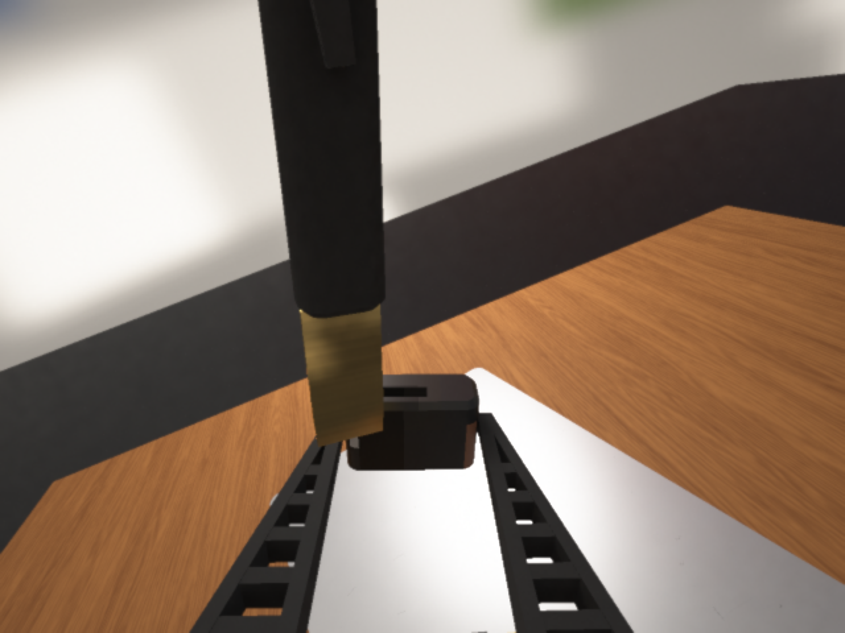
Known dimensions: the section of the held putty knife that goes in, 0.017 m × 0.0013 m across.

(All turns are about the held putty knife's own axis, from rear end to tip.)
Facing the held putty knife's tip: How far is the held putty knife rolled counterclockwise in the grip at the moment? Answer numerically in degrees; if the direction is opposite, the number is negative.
-8.5
